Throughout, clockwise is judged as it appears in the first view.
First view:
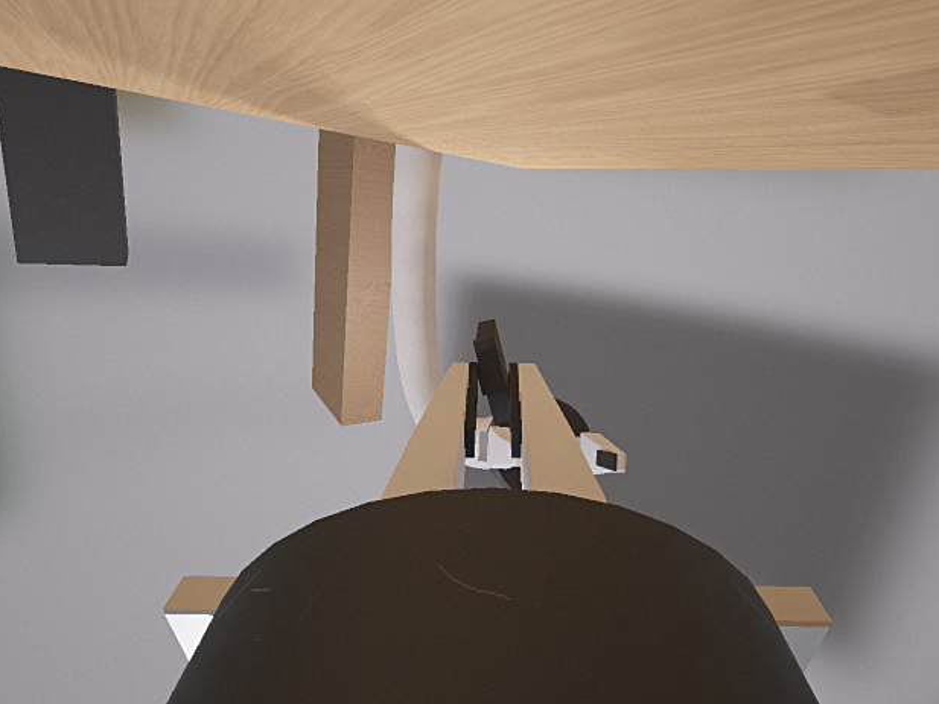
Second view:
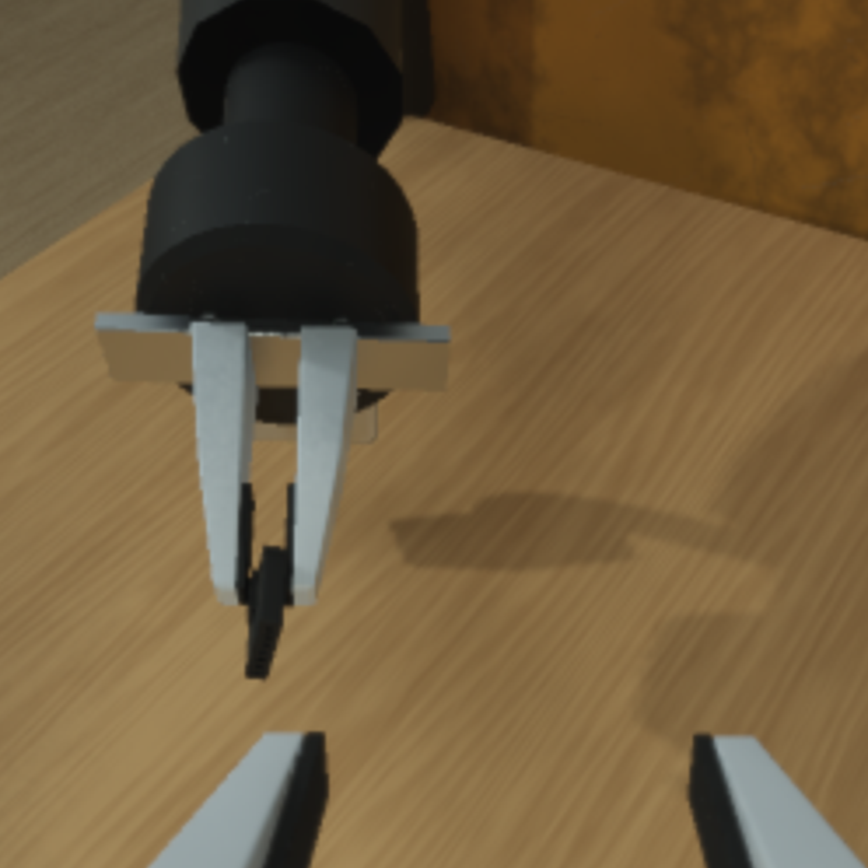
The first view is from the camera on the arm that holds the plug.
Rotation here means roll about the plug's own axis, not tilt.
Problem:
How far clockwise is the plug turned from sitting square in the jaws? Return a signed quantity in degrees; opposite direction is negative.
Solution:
-13
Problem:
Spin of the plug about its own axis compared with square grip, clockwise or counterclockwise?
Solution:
counterclockwise
